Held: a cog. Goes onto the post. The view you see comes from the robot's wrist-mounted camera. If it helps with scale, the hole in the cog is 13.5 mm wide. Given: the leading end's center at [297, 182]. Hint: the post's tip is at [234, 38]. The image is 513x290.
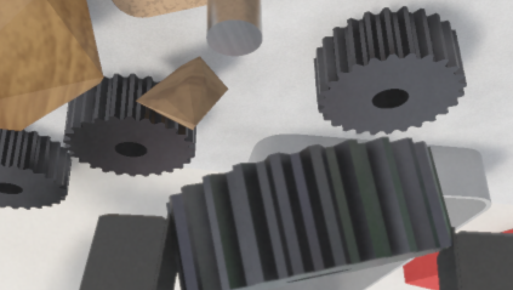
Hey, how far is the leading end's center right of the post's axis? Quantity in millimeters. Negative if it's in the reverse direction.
+12.5
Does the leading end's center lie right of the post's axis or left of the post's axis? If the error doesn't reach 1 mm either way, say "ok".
right
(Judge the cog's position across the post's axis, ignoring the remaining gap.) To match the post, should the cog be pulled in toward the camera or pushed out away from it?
Pulled in
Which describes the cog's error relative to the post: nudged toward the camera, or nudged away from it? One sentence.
It's nudged away from the camera.
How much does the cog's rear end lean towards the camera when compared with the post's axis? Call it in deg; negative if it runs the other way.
-12
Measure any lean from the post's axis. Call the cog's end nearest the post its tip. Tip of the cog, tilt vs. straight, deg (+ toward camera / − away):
12°
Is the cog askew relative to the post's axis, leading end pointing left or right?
left
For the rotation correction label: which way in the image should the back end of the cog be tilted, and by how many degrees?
Left, 9°
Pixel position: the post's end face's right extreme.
[262, 37]
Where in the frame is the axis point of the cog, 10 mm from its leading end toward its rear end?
[308, 229]
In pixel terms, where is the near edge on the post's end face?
[232, 19]
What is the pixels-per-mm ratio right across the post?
4.4
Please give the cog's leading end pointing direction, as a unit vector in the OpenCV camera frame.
[-0.20, -0.96, 0.20]
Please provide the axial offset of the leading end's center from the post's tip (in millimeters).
35.0
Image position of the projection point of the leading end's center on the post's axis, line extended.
[235, 179]
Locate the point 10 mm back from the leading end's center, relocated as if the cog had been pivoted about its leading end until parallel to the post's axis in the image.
[300, 228]
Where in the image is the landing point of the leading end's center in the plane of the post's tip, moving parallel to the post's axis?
[289, 43]
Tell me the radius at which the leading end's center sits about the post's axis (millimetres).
12.7
